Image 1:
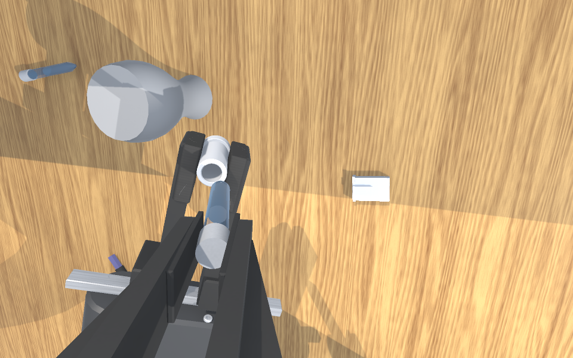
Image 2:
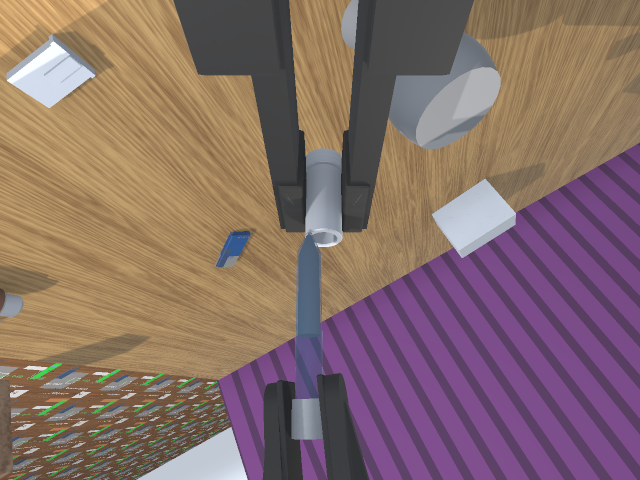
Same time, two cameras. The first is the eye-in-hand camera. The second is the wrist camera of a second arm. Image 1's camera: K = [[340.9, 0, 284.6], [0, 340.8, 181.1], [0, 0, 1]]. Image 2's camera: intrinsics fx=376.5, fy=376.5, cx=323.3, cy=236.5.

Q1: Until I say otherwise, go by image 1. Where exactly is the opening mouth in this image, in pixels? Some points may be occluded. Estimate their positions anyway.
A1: (211, 173)
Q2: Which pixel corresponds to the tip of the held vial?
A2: (221, 184)
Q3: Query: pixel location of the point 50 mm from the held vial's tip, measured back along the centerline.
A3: (215, 231)
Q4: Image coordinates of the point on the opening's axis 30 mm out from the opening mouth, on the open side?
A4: (206, 201)
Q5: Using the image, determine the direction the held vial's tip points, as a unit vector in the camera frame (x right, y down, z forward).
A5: [-0.14, -0.30, 0.94]
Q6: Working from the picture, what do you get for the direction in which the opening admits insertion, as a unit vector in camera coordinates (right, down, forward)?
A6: [-0.13, -0.38, 0.91]
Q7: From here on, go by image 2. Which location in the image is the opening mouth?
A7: (323, 238)
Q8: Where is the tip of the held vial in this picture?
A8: (309, 233)
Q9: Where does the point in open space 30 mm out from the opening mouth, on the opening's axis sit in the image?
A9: (323, 319)
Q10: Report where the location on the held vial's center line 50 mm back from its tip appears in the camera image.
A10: (308, 384)
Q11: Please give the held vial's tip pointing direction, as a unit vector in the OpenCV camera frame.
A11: [-0.02, -0.91, 0.42]
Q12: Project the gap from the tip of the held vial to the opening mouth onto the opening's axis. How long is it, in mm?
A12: 0.2 mm
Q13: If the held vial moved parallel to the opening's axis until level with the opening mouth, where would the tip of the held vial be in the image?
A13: (309, 233)
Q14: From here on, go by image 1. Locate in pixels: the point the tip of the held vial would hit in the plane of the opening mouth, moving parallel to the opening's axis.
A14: (221, 184)
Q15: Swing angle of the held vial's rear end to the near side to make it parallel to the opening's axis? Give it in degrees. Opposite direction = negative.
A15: -5
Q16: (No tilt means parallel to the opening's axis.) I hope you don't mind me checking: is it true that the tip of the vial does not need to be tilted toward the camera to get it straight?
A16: No
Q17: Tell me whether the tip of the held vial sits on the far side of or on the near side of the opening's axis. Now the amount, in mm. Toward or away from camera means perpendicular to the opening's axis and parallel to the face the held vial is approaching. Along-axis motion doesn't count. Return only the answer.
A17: Far side, 4.8 mm
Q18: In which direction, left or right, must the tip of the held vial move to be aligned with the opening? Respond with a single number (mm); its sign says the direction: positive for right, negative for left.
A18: -4.8
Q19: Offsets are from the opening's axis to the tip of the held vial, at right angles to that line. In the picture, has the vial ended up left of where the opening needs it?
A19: No
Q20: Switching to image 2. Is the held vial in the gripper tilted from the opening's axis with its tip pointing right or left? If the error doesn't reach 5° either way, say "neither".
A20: neither
